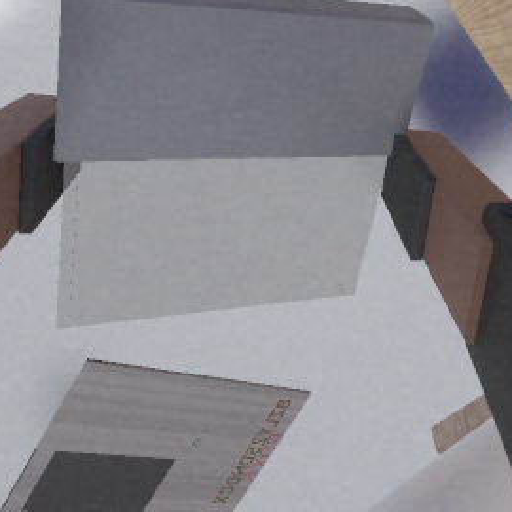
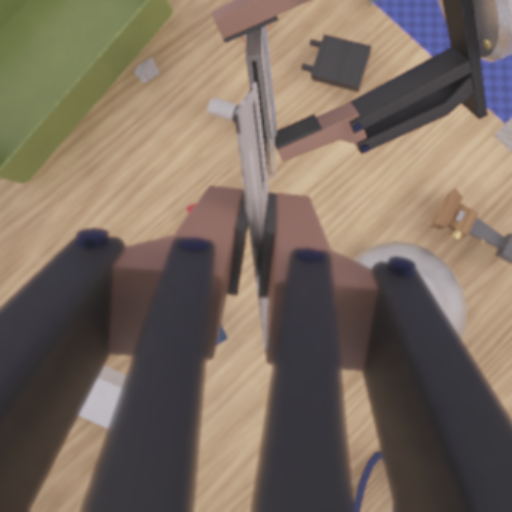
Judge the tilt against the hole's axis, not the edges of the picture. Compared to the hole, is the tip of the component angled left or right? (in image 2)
Right.

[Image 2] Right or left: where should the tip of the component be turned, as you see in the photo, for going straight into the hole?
left

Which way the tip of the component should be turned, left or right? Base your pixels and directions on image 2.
It should be turned to the left.

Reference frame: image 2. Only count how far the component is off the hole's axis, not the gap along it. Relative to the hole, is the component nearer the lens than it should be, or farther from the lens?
Farther

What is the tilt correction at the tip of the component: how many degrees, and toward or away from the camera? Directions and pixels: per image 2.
21° toward the camera

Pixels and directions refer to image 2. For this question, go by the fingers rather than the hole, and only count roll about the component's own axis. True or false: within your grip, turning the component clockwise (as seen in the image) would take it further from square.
False

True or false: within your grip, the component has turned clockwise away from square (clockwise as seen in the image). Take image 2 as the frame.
False
